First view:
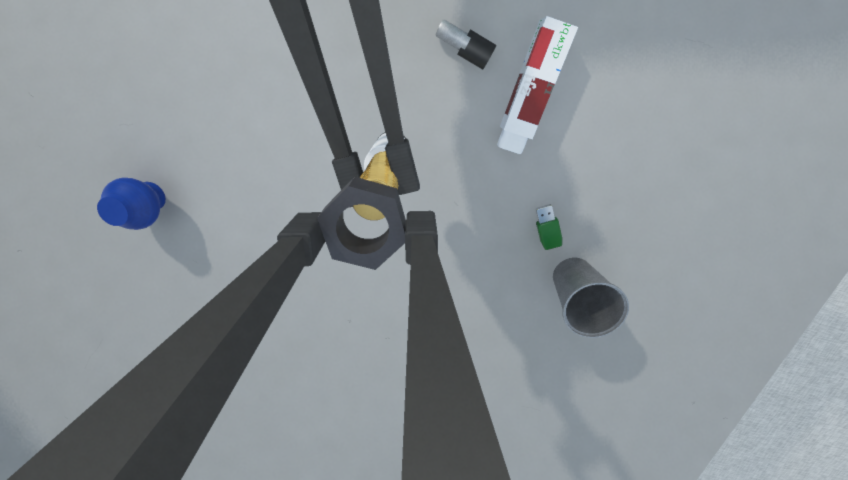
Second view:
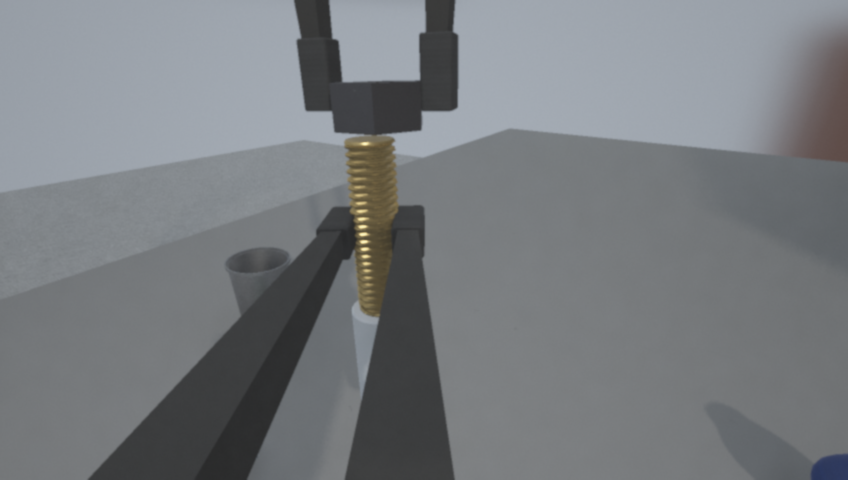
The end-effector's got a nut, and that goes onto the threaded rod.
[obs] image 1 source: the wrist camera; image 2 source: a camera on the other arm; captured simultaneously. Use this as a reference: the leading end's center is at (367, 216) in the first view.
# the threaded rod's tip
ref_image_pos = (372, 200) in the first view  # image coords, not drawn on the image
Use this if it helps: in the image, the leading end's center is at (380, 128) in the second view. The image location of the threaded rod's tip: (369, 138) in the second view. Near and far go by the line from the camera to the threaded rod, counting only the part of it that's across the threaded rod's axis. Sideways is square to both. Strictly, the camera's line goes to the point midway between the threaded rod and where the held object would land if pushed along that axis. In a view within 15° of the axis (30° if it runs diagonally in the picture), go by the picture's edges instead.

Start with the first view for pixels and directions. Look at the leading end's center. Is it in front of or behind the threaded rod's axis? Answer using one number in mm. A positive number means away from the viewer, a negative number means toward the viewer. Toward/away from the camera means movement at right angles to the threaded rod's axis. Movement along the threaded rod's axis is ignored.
5.4
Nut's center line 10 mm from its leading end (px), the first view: (363, 226)
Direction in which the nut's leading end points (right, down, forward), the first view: [-0.01, -0.35, 0.94]
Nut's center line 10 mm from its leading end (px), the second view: (378, 94)
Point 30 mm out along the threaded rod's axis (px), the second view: (361, 27)
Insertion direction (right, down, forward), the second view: [0.02, 0.93, 0.37]
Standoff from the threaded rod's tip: 2.4 mm
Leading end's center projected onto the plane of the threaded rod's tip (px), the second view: (381, 136)
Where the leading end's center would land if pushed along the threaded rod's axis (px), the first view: (368, 214)
